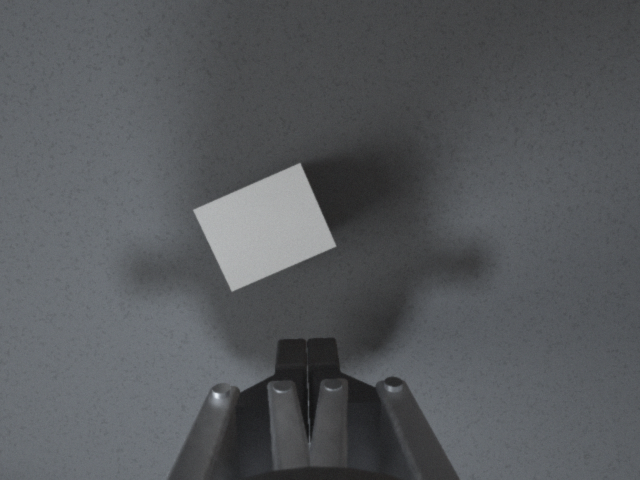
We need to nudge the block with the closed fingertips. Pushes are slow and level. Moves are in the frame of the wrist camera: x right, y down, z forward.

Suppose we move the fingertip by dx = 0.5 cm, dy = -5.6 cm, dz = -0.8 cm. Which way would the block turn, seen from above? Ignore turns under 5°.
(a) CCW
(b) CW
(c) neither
a
